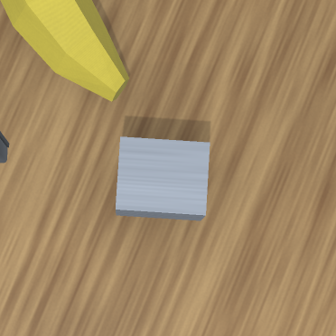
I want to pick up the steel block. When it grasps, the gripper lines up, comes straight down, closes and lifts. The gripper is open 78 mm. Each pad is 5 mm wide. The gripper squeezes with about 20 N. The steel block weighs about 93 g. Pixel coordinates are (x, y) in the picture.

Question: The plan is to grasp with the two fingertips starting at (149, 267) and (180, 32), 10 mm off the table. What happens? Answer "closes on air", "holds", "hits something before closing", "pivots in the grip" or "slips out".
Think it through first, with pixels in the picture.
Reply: Way in: clear.
The fingers overlap it by 9 mm from their tips.
Width at the pads: 22 mm
Once gripped, the pads press on it head-on.
Weight: about 93 g
Center of mass: (161, 179), 0 mm horizontally from the middle of where it's gripped
The pads can hold that.
Answer: holds
